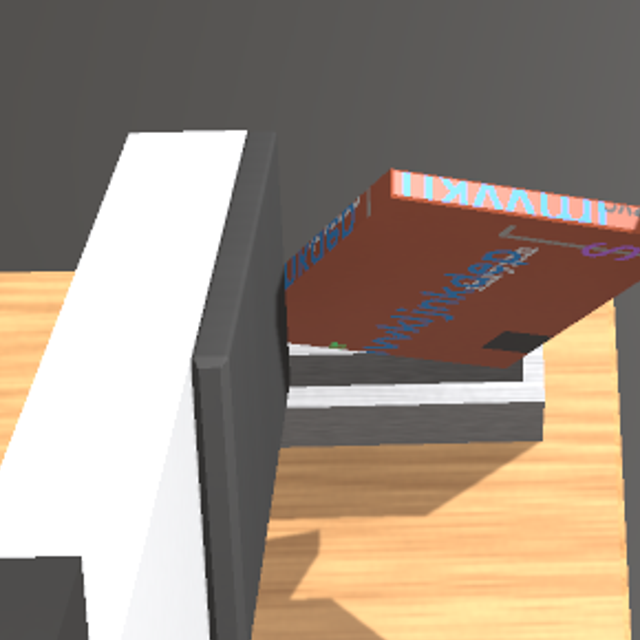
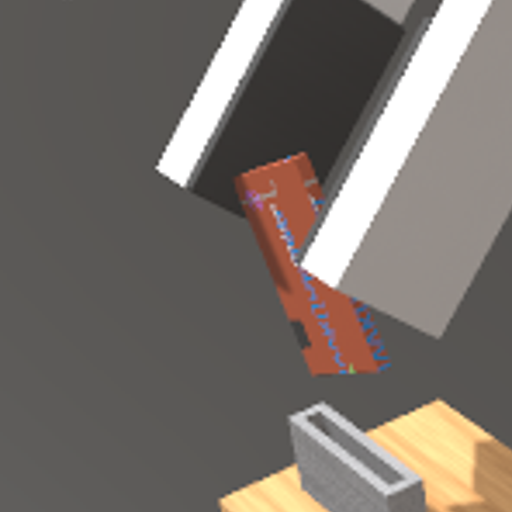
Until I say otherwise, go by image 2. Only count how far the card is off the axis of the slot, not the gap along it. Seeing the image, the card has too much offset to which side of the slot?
The right
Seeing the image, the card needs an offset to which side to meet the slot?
The left
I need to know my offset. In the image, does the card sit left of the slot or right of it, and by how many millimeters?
Right of it, 1.3 mm
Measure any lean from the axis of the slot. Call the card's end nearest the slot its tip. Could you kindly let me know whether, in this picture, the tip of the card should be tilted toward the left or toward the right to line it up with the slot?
The tip should be tilted toward the left.
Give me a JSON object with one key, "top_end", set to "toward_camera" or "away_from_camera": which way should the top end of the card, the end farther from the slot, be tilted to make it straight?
{"top_end": "toward_camera"}
